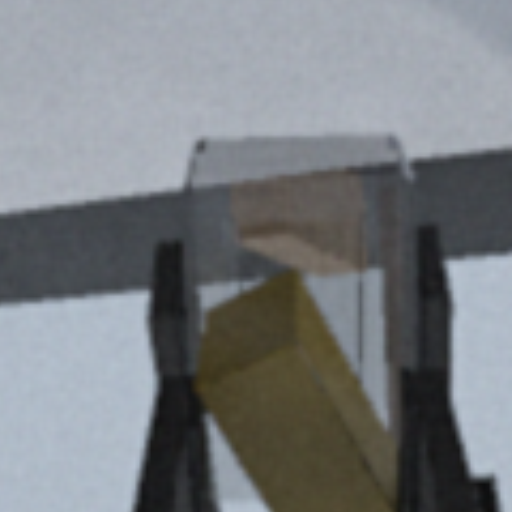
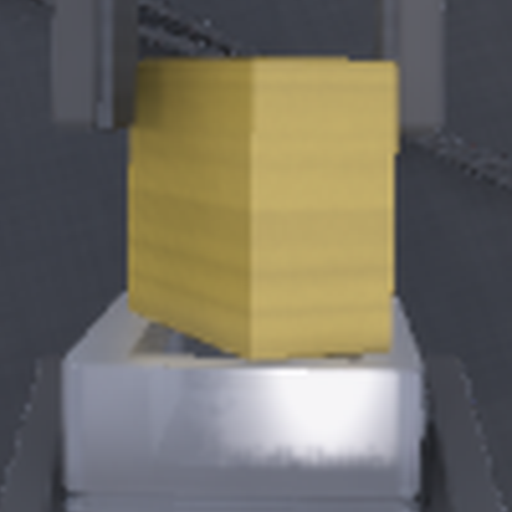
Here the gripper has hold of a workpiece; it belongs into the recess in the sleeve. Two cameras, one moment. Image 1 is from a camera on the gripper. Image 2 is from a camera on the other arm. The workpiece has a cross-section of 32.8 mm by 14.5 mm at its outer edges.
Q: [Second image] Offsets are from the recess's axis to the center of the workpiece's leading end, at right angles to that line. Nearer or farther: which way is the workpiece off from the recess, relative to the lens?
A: Nearer
